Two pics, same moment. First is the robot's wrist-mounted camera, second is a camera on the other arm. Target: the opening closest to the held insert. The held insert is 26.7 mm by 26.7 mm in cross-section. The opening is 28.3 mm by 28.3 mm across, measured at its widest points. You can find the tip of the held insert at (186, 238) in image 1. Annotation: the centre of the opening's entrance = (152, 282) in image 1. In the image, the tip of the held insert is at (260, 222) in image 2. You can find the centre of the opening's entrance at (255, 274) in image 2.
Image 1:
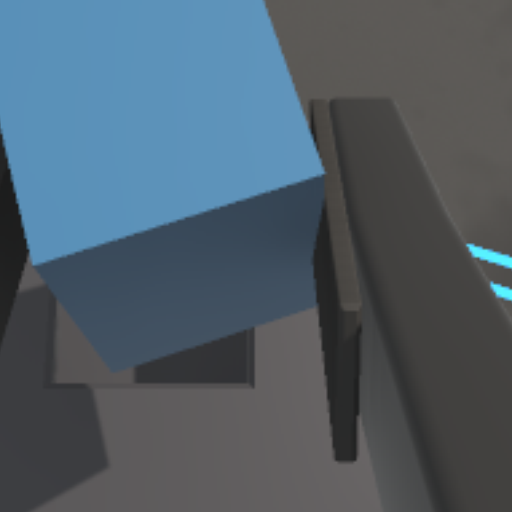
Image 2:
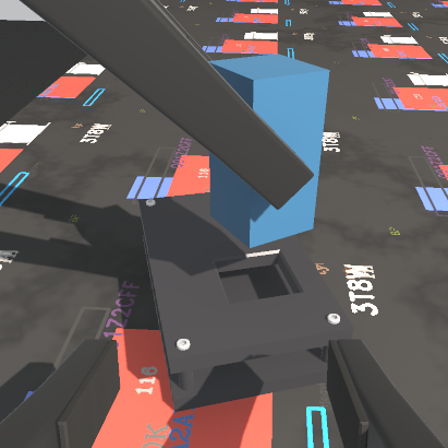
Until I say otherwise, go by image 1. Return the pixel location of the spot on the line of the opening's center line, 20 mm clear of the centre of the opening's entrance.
(143, 249)
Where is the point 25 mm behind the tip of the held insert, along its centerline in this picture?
(168, 178)
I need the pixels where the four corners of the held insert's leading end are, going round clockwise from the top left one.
(62, 174), (253, 115), (317, 306), (112, 373)
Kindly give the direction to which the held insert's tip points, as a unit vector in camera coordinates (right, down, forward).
[0.04, 0.47, 0.88]
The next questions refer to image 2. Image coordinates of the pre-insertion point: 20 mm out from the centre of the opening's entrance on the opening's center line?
(257, 232)
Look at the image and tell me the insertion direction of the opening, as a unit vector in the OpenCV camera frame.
[-0.02, 0.80, 0.60]
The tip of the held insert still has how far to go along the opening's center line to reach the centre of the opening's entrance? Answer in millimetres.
28 mm
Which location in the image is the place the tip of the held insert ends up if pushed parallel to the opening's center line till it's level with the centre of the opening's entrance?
(258, 283)
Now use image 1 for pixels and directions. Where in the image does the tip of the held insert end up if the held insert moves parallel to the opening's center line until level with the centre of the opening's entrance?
(192, 286)
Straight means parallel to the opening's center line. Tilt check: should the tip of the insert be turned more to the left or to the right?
left
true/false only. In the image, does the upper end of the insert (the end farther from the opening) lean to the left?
true
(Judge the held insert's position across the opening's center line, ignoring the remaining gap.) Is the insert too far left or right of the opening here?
right
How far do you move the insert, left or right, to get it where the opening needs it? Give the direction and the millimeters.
6 mm left
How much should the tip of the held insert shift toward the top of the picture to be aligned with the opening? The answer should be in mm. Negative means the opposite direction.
1
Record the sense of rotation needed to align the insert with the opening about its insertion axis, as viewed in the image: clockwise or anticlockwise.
clockwise
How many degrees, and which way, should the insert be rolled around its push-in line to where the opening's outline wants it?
17.2° clockwise.
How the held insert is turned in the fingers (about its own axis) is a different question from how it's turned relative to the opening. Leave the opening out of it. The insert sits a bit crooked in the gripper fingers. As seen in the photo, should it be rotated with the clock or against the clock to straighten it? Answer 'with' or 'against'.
with
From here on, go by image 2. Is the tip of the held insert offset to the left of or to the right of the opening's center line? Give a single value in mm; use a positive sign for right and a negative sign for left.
1
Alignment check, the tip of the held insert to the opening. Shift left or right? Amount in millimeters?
Left, 1 mm
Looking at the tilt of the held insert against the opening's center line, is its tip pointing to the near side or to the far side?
Near side
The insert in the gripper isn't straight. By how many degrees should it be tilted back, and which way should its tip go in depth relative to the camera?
2.7°, tip away from the camera
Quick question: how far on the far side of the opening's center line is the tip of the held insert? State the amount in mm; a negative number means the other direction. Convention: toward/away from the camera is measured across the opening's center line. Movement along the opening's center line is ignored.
-6
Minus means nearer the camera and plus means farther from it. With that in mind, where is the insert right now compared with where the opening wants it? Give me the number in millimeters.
-6 mm
